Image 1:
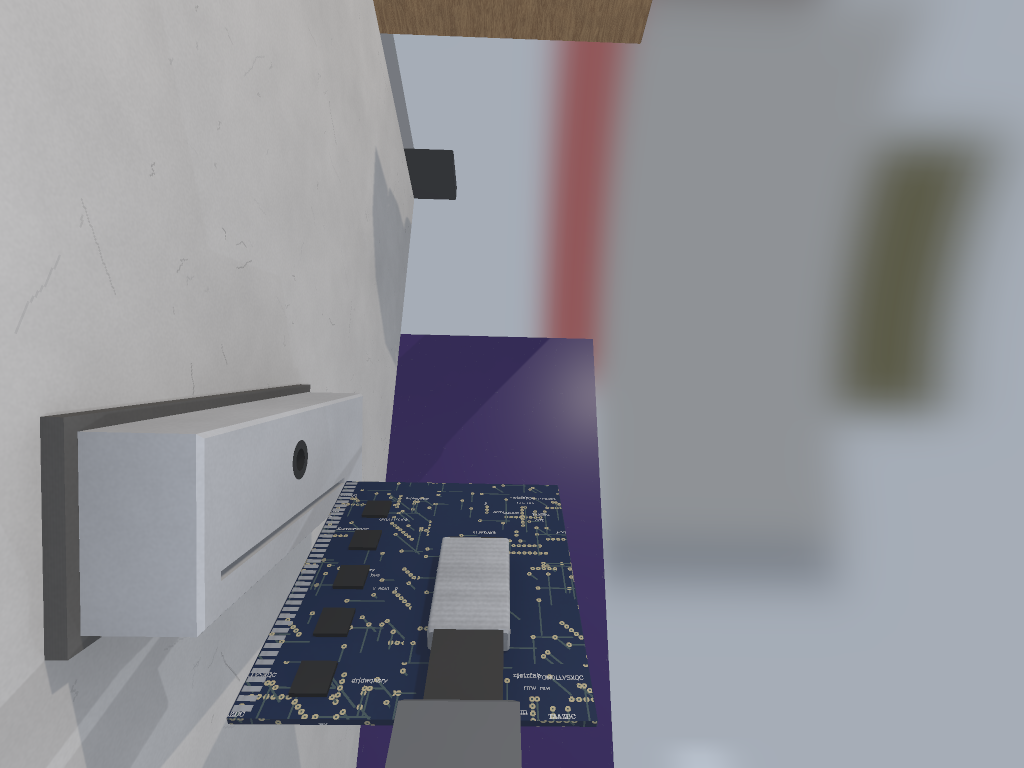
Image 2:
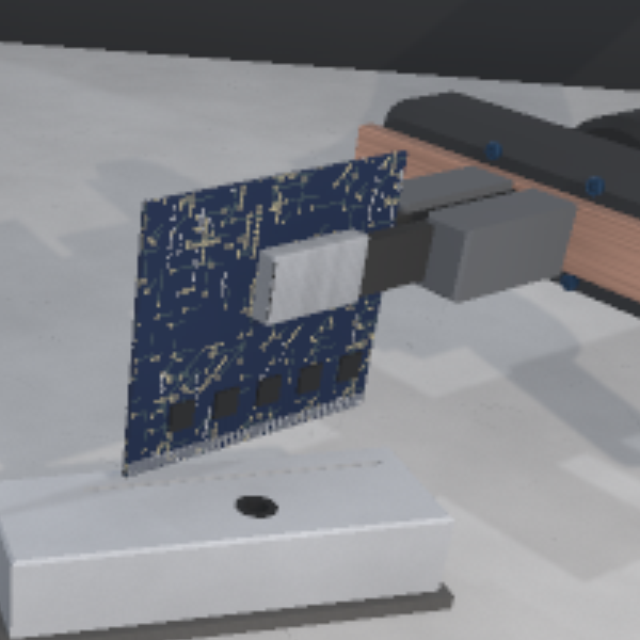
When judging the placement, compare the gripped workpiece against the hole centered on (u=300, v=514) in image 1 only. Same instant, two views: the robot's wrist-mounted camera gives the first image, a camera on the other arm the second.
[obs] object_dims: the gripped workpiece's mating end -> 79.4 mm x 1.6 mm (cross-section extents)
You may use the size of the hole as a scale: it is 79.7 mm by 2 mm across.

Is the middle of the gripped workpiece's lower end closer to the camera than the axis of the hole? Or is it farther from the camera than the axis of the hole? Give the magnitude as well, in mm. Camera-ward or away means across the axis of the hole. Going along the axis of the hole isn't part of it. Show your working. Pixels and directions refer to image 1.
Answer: Image 1: leading end at [302, 569], hole at [300, 514]
Image 2: leading end at [247, 438], hole at [235, 475]
Let g be the gap along the axis, d the offset away from image 1's camera, and s the offset downward in image 1
s ≈ 13.8 mm
In image 1 it looks 2.1 mm out along the axis: 0.94 g + 0.34 d - 0.02 s = 2.1
In image 2 it looks 1.9 mm across the axis (right is positive): -1.0 d - 0.06 s = 1.9
Solving: g = 3.5 mm, d = -2.7 mm
Answer: Closer, 2.7 mm
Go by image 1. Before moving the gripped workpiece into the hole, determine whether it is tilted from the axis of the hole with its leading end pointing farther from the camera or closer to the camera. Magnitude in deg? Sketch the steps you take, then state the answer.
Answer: If it were straight, the gripped workpiece would be seen about 71° from end-on
It's seen about 71° from end-on
Its tail end leans 71 - 71 = 0°
Answer: 0 degrees
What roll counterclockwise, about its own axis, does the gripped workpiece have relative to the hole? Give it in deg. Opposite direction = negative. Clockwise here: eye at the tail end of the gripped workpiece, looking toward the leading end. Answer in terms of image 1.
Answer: 20
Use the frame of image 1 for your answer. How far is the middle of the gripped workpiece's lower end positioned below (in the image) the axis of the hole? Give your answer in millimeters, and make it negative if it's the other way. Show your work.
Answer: Leading end at [302, 569], hole at [300, 514]
Gap along the axis ≈ 3.5 mm
Pushed straight in, it lands at [289, 569]
Its miss has a component of 55.2 px down in the image
Scale that way ≈ 4.0 px/mm
Offset = 55.2 / 4.0 = 13.8 mm
Answer: 13.8
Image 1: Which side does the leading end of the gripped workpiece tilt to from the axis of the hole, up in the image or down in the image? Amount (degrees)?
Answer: 0 degrees
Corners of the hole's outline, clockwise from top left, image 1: [224, 568], [343, 478], [343, 484], [224, 578]
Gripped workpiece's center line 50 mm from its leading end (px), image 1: [496, 572]
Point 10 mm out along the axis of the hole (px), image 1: [337, 515]
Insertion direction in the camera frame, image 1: [-1.00, -0.02, -0.02]
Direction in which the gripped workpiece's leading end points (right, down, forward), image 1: [-1.00, -0.02, -0.02]
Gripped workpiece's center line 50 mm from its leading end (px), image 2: [272, 255]
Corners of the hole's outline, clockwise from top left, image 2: [88, 487], [374, 461], [377, 464], [90, 491]
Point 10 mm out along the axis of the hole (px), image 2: [240, 441]
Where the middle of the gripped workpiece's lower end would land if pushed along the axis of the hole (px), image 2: [246, 450]
